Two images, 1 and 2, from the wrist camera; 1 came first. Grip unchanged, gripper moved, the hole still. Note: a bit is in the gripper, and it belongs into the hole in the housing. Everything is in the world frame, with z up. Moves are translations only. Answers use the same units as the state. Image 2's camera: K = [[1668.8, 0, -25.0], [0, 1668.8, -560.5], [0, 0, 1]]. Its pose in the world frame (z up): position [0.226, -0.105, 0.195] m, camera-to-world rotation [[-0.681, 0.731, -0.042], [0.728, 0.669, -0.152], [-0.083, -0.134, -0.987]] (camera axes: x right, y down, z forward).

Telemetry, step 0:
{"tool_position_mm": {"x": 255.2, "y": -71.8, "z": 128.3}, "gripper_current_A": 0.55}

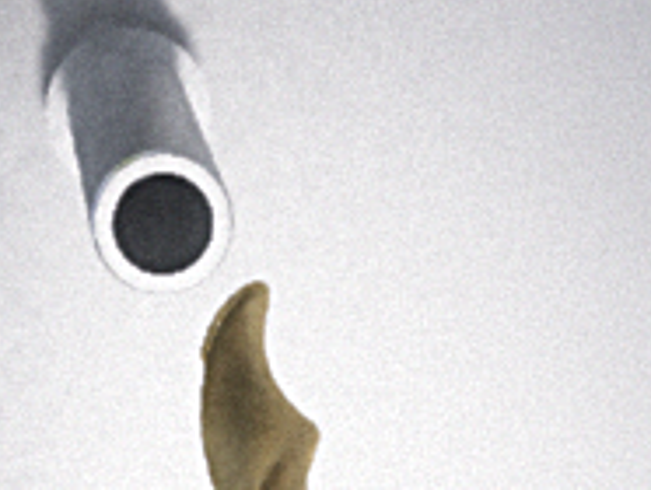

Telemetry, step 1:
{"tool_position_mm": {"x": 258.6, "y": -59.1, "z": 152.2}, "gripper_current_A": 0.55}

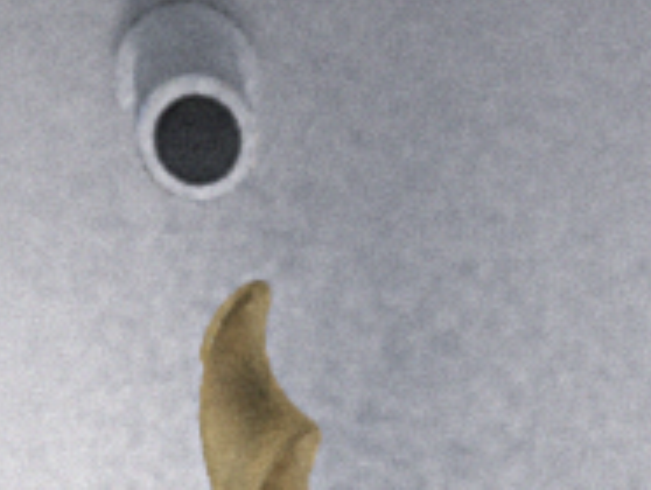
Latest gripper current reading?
0.55 A
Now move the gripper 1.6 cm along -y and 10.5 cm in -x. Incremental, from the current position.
{"x": -105.0, "y": -16.0, "z": 0.0}
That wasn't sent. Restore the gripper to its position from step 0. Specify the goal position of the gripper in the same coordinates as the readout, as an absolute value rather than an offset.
{"x": 255.2, "y": -71.8, "z": 128.3}
